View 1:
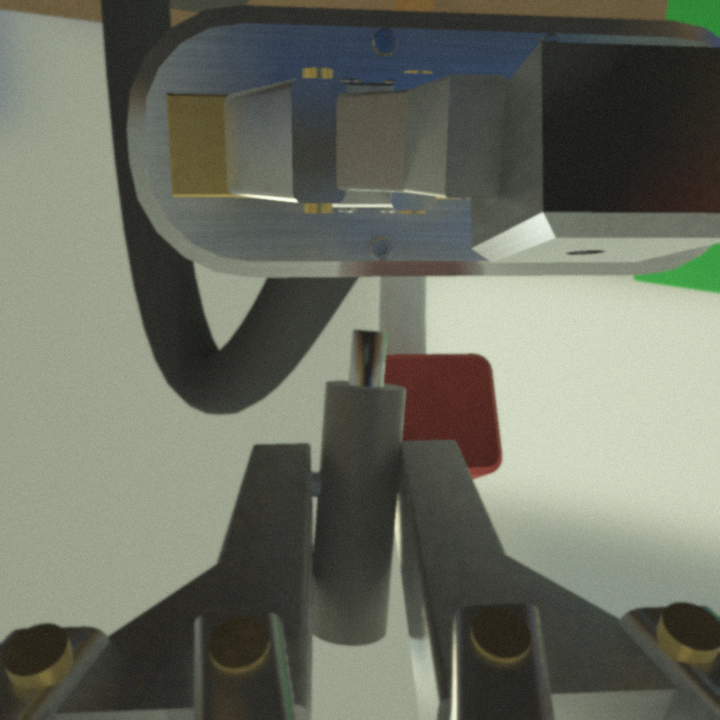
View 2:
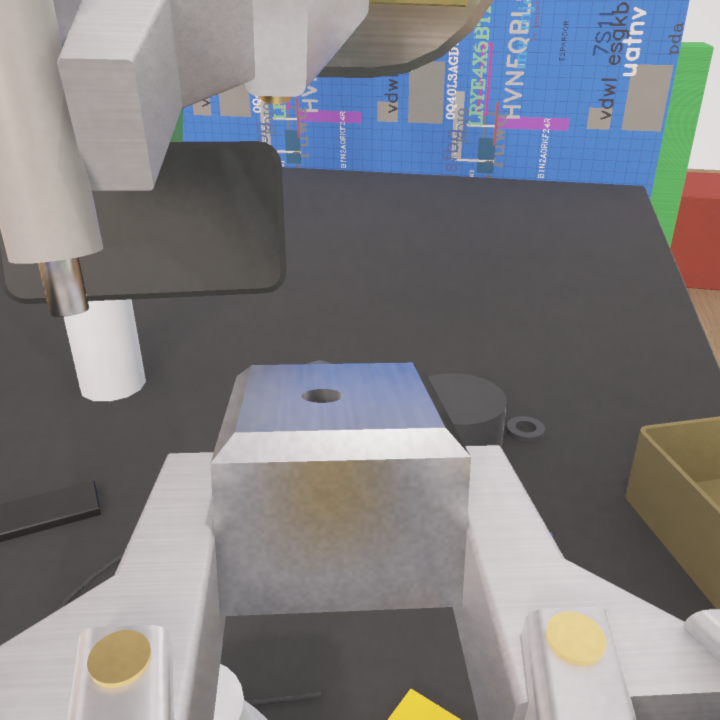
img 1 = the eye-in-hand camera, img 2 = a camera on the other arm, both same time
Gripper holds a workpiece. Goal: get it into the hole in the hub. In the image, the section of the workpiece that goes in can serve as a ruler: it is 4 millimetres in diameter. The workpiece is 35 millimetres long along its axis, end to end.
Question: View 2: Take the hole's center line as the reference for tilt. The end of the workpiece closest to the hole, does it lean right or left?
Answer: It leans right.

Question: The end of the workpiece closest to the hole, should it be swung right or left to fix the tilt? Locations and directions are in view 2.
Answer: It should be swung left.

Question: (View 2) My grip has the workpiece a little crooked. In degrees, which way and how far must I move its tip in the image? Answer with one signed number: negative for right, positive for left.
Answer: 5.3°

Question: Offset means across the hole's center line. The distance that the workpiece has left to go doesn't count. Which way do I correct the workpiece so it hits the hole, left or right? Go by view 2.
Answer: right

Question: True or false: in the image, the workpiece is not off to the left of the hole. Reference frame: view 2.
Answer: False

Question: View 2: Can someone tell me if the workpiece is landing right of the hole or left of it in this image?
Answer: It's landing left of it.

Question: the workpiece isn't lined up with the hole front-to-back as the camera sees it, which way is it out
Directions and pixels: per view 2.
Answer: back, away from the camera
